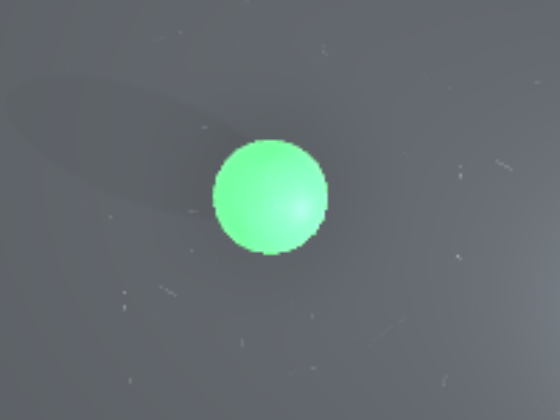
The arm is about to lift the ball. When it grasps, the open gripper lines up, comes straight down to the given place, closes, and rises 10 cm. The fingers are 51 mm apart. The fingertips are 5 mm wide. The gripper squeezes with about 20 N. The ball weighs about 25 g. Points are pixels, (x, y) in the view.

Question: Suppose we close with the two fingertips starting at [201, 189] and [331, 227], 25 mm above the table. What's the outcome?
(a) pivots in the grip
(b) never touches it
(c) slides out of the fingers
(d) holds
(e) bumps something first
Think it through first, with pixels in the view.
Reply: Way in: clear.
The fingers overlap it by 18 mm from their tips.
Width at the pads: 41 mm
Once gripped, the pads press on it about 15° from head-on.
Weight: about 25 g
Center of mass: [270, 197], 4 mm horizontally from the middle of where it's gripped
The pads can hold that.
Answer: d
